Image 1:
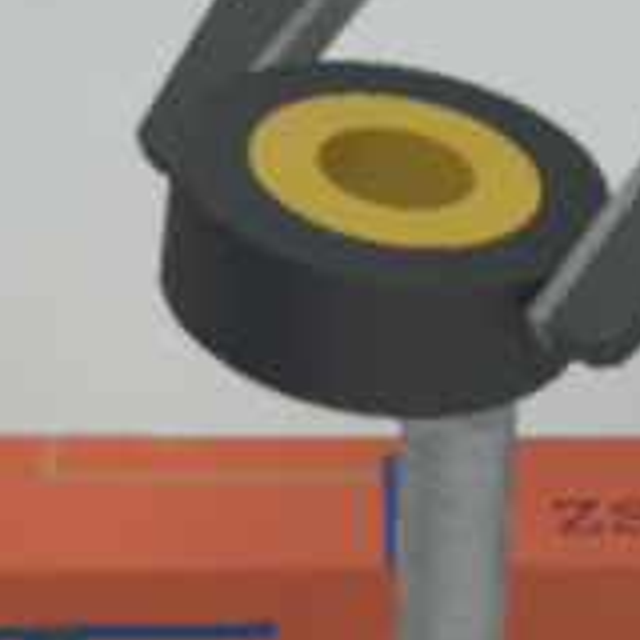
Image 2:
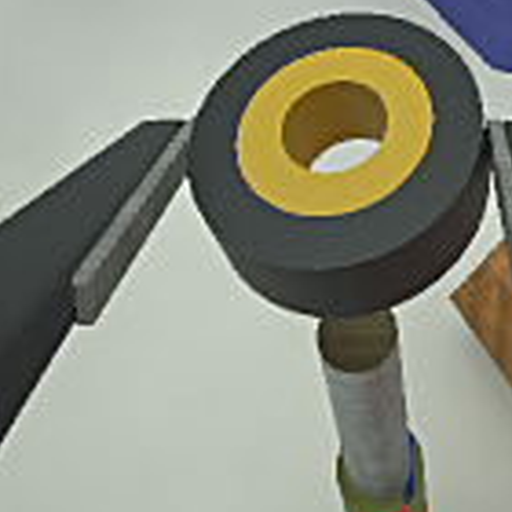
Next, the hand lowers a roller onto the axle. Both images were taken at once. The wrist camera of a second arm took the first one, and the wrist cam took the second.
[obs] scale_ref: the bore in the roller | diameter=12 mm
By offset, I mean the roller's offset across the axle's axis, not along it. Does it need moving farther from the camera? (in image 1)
Yes.
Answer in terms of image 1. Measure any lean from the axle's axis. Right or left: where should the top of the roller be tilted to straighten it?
left
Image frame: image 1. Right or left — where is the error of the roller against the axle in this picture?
Left
